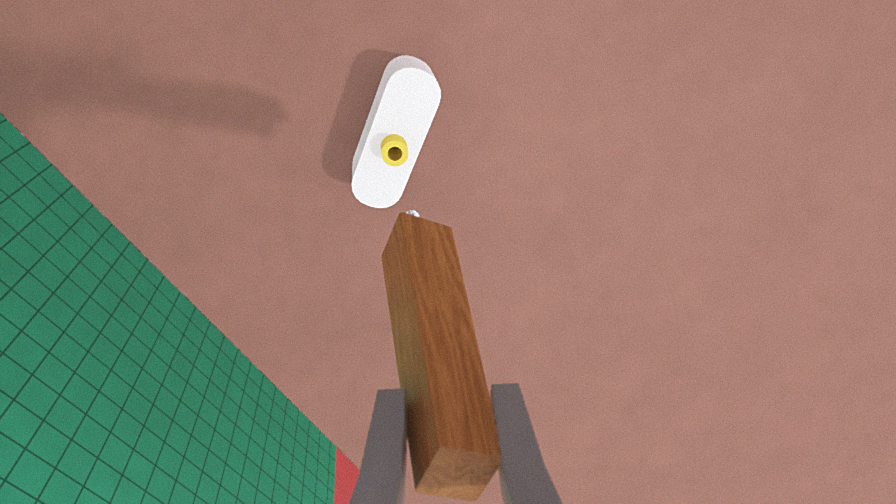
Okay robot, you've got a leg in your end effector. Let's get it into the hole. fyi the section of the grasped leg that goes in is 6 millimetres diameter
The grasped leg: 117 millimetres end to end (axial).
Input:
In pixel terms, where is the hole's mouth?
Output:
(394, 153)

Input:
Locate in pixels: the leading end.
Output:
(411, 216)

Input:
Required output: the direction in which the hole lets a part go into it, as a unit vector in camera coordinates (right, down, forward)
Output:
[-0.14, -0.50, 0.85]

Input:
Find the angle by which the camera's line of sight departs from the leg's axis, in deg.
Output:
27°

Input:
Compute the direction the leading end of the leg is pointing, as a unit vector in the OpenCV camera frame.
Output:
[-0.14, -0.50, 0.85]

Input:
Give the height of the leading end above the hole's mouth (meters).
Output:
0.0650 m

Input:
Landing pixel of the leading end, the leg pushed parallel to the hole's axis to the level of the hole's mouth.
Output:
(400, 157)

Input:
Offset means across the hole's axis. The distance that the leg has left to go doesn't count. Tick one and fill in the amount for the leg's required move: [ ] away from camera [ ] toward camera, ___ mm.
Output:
Toward camera, 2.2 mm
